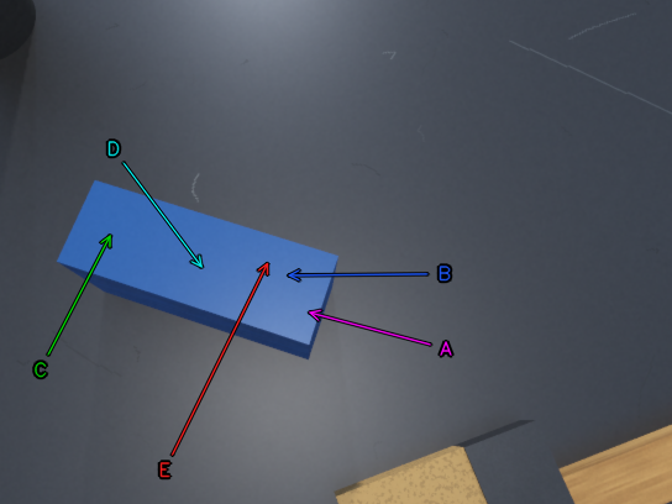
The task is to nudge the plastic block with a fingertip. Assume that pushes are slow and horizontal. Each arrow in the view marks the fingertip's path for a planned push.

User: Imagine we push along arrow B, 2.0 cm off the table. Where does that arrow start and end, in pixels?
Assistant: From (427, 274) to (289, 275)

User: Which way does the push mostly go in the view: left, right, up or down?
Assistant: left

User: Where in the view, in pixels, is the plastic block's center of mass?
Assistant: (208, 275)

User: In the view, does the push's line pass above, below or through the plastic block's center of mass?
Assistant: Through it

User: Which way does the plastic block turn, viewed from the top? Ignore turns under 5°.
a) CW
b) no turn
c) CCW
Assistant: b
